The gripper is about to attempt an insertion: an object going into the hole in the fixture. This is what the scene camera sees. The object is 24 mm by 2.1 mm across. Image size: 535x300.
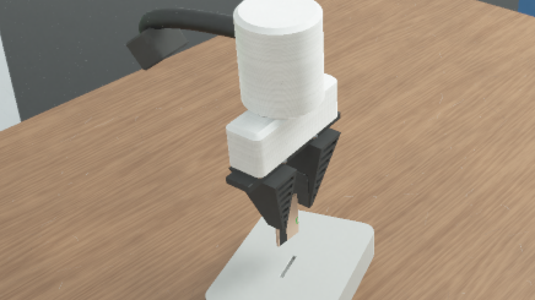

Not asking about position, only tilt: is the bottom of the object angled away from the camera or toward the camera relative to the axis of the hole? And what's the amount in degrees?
6° toward
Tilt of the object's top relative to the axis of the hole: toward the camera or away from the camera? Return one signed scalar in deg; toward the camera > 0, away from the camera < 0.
-6
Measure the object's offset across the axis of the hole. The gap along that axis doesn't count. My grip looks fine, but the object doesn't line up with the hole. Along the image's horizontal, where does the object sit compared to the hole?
To the right of it.
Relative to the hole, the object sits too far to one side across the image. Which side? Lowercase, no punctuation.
right
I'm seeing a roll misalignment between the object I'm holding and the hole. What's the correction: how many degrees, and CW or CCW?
13° CCW
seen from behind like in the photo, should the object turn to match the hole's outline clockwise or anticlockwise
anticlockwise
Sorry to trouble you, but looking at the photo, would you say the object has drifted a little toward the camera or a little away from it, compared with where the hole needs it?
away
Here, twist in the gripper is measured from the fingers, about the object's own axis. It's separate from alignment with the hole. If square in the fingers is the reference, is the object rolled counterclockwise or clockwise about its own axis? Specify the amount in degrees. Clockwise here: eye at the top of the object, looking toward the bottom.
2° counterclockwise
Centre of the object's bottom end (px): [287, 239]
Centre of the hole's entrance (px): [287, 266]
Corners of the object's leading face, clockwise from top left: [276, 246], [296, 231], [299, 231], [278, 247]
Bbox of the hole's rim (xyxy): [279, 255, 295, 277]
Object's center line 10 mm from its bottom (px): [287, 227]
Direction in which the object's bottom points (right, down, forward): [-0.01, 0.91, 0.41]
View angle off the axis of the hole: 50°
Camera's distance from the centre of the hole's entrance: 65.0 cm
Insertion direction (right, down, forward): [-0.02, 0.86, 0.51]
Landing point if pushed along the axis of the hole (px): [289, 262]
